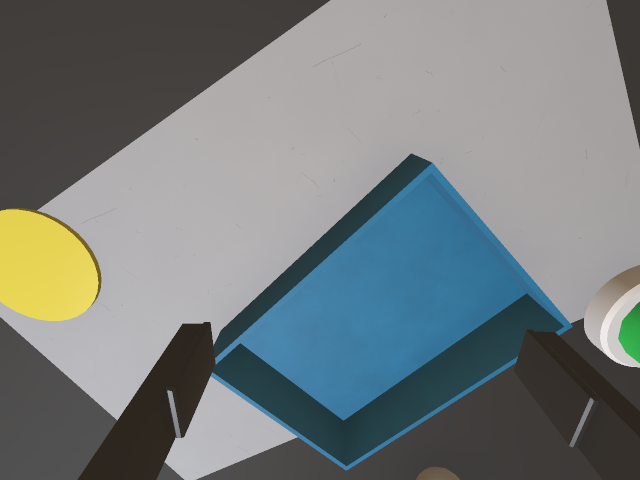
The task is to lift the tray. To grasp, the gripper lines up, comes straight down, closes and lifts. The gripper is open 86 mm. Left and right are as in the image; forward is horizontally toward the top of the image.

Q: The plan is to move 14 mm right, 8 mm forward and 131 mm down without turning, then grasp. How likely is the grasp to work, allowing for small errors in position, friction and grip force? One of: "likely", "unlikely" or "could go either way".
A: could go either way
